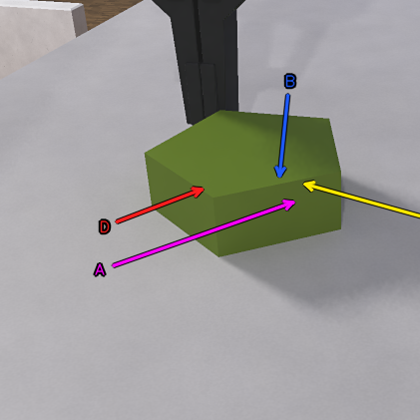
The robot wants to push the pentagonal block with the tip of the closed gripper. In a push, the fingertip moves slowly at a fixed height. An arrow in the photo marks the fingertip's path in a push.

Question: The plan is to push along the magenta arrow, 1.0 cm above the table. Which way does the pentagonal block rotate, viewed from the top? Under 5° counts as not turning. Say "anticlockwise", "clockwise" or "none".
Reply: anticlockwise
